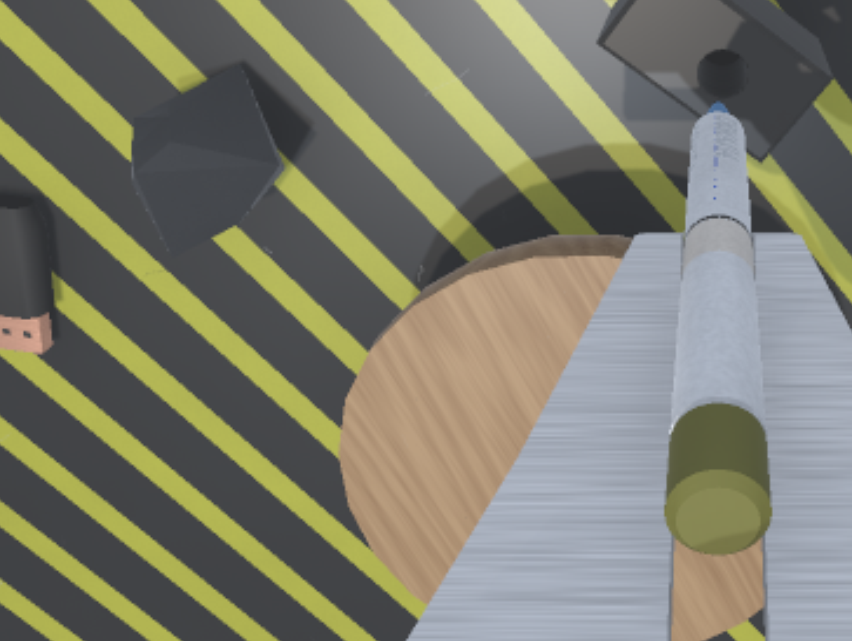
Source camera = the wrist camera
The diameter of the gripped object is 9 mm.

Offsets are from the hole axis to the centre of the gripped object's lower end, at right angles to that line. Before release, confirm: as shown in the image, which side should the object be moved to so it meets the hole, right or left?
Right

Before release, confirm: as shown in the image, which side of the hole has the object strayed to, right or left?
Left
